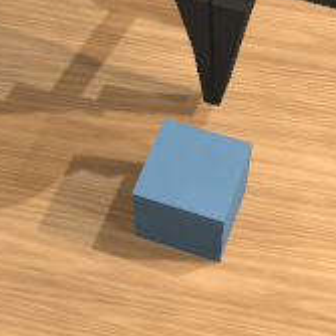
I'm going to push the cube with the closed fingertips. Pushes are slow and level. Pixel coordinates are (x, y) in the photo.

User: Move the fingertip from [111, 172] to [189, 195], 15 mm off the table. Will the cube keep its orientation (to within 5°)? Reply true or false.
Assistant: true
